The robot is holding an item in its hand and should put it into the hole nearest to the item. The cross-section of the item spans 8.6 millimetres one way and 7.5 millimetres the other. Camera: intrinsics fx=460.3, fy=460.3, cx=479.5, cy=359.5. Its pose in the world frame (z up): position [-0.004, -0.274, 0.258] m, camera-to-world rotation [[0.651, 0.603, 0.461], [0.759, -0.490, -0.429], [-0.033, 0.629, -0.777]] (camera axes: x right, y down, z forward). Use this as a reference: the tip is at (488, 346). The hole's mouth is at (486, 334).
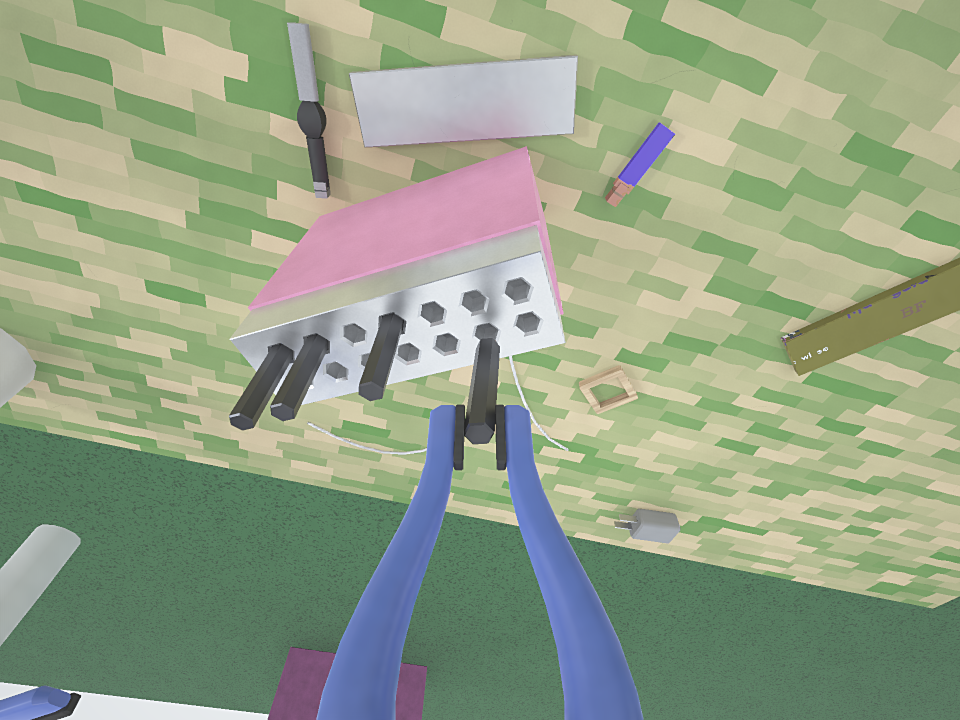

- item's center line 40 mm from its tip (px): (480, 418)
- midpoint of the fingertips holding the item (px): (480, 408)
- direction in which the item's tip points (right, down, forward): [0.07, -0.53, 0.85]
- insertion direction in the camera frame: [0.03, -0.63, 0.78]
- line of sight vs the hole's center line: 35.9°
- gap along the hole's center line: 9.3 mm
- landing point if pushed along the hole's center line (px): (488, 331)
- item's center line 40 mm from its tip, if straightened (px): (485, 431)

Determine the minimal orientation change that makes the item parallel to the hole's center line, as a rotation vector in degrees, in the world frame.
[3, 7, 0]

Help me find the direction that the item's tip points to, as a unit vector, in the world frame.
[0.12, -0.05, -0.99]

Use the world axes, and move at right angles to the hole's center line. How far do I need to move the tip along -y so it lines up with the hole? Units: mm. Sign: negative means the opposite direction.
+1.5

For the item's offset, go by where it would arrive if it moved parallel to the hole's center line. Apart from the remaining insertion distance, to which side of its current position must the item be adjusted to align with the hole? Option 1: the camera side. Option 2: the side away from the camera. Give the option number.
2

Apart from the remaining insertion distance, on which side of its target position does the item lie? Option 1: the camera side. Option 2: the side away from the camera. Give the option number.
1

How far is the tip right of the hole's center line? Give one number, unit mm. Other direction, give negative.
+0.8

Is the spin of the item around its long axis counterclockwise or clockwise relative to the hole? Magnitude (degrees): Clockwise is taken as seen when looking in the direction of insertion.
clockwise, 10.1°

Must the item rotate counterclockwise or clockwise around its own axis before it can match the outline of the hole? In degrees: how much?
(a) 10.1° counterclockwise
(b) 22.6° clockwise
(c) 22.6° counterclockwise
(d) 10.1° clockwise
a

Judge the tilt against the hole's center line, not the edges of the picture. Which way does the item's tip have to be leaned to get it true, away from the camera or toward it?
Toward
